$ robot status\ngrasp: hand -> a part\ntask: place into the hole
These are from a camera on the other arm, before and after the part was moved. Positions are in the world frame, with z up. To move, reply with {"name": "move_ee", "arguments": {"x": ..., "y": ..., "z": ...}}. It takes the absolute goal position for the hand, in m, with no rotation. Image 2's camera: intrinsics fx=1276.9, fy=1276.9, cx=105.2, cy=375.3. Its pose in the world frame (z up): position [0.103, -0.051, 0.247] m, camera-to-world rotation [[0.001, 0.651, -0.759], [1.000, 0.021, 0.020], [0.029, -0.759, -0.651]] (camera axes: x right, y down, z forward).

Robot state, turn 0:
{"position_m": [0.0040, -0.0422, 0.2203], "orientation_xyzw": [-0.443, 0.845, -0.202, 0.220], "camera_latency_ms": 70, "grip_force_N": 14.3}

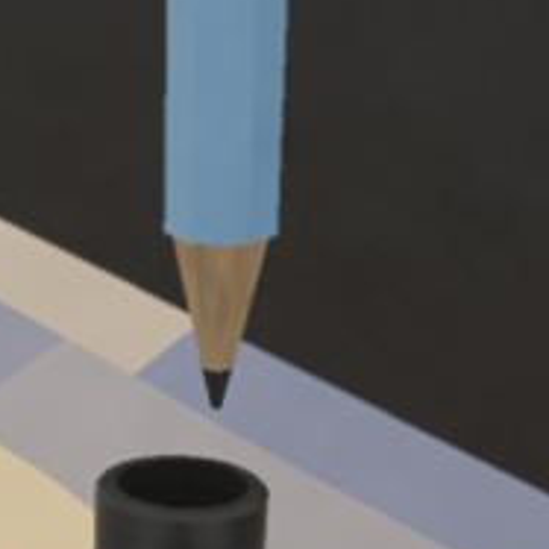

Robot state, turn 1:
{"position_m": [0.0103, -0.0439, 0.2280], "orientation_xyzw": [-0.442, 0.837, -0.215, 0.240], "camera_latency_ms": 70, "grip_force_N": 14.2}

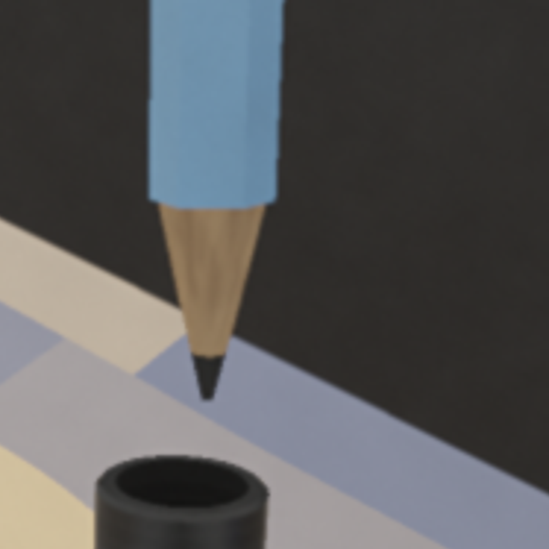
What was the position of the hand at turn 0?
[0.0040, -0.0422, 0.2203]
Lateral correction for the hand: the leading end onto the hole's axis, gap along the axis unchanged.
{"name": "move_ee", "arguments": {"x": 0.0132, "y": -0.0458, "z": 0.2293}}
